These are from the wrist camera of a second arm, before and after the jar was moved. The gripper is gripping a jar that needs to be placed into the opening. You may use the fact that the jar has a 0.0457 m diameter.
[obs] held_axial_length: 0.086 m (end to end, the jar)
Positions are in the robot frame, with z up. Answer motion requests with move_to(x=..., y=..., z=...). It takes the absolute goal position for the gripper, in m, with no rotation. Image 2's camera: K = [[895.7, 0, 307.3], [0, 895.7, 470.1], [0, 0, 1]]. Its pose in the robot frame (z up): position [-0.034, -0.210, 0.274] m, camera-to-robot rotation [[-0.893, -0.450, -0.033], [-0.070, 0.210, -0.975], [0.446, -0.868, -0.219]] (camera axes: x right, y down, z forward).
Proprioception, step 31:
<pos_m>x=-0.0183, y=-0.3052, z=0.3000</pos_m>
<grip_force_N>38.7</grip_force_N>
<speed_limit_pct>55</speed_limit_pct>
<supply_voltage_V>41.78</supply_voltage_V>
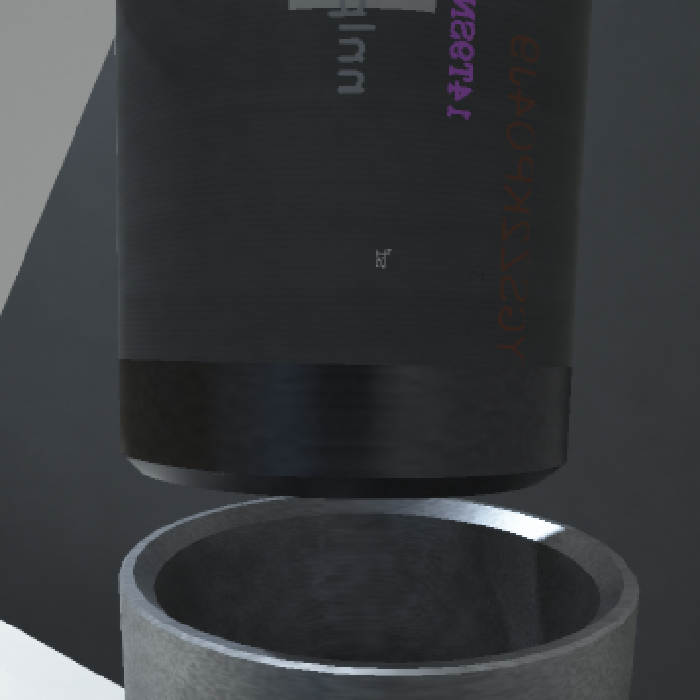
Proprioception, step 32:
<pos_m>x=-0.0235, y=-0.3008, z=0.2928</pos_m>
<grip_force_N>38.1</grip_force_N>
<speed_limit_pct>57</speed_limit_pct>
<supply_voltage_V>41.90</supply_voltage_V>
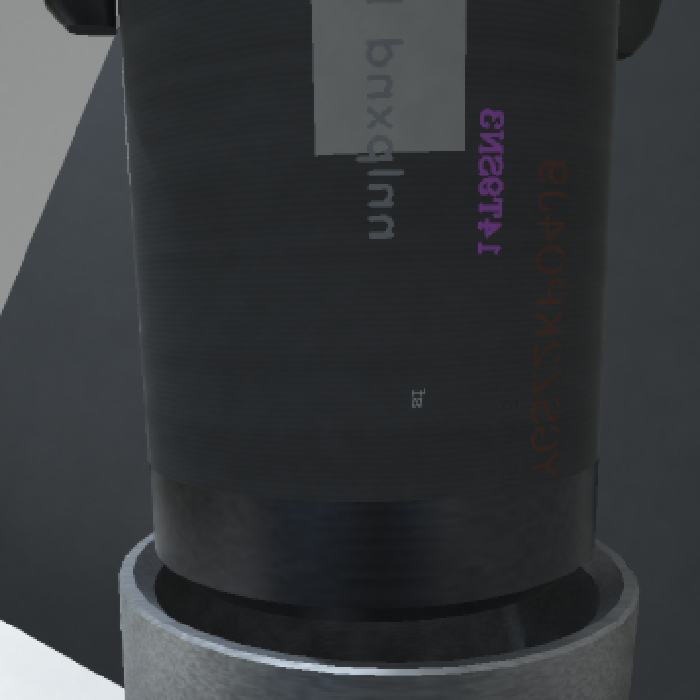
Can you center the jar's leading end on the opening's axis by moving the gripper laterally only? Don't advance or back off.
move_to(x=-0.0238, y=-0.3005, z=0.2929)
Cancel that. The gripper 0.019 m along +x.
move_to(x=-0.0045, y=-0.3008, z=0.2928)
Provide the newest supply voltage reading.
41.90 V
